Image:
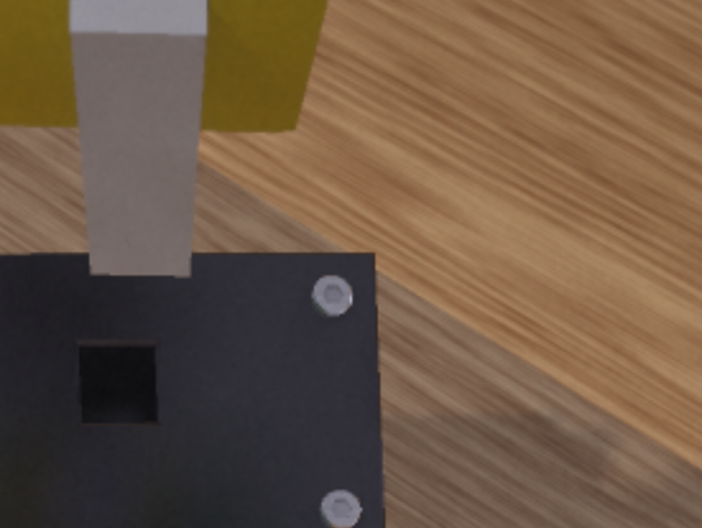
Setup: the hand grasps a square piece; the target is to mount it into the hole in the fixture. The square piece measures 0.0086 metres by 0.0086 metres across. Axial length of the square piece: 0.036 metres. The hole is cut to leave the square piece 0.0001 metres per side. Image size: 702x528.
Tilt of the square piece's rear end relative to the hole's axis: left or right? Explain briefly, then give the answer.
Tip at [140, 226]
30 mm back along its center line: [139, 22]
If it were straight, that would be at [166, 35]
The difference has a component of 28.9 px left
At about 14.9 px/mm, that's 28.9 / 14.9 = 1.9 mm
Its rear end leans asin(1.9 / 30) = 4° that way, so its tip points right
So: Left
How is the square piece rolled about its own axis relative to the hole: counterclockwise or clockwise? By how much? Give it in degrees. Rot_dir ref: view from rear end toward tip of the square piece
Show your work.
Across its tip, its midline runs from [91, 225] to [189, 227]
Matched to the hole, that would run from [91, 227] to [189, 224]
So it's rolled about 3° clockwise
So: Clockwise, 3 deg
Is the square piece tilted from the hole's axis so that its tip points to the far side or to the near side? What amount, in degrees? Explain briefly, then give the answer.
If it were straight, the square piece would be seen about 23° from end-on
It's seen about 25° from end-on
Its rear end leans 25 - 23 = 2° to the far side, so its tip points to the near side
So: Near side, 2 deg
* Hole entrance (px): [118, 382]
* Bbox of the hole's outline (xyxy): [78, 343, 159, 422]
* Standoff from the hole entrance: 41.6 mm
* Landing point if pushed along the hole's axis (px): [119, 382]
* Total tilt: 4 deg
